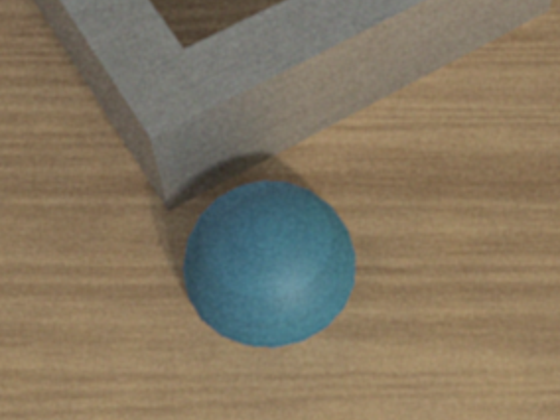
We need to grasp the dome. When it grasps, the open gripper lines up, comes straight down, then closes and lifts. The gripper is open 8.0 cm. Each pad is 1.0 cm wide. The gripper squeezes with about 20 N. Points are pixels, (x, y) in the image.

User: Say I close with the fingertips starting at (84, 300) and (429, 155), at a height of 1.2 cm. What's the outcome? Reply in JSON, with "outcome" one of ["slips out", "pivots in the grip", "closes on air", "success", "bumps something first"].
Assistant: {"outcome": "slips out"}
